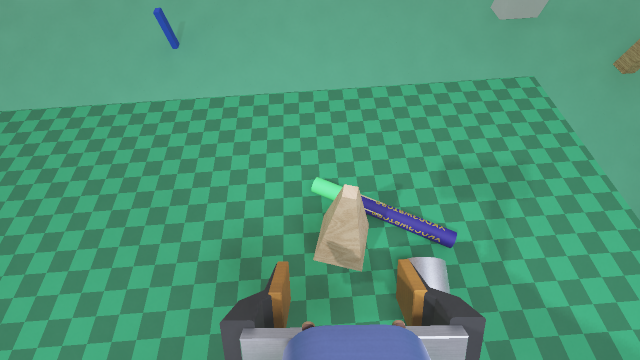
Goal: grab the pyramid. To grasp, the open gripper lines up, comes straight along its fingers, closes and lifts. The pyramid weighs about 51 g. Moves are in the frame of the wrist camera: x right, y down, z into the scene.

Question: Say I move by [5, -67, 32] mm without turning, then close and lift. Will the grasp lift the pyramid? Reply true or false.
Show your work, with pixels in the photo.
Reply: Open fingertips: [302, 168] and [390, 166]
Their height above the table: 89 mm
Way in: clear.
The fingers overlap it by 31 mm from their tips.
Width at the pads: 12 mm
Once gripped, the pads press on it about 15° from head-on.
Weight: about 51 g
Center of mass: [343, 230]
The pads can hold that.
Answer: true

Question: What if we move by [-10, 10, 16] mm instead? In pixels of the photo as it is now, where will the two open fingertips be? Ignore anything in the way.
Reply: [276, 286] and [373, 284]

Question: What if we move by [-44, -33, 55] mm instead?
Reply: [242, 212] and [320, 210]

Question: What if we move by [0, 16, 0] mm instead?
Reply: [289, 308] and [396, 306]
